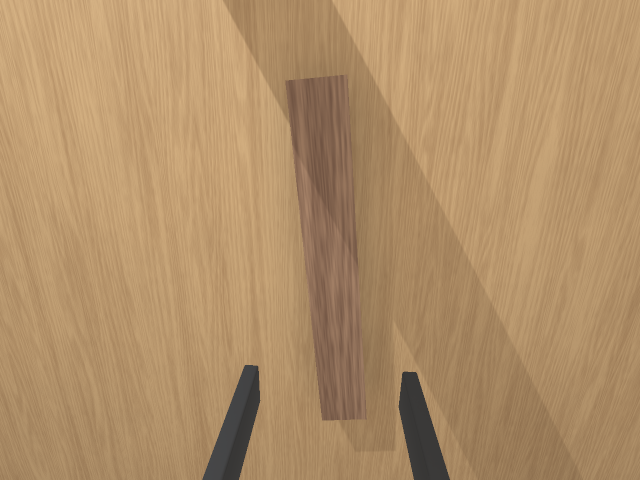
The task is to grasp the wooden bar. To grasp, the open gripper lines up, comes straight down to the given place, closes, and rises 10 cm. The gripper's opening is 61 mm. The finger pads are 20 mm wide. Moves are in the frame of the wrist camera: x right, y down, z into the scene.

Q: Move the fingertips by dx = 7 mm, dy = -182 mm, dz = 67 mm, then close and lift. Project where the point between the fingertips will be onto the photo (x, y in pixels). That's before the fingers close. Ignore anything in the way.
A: (338, 50)

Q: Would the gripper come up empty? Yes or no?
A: Yes
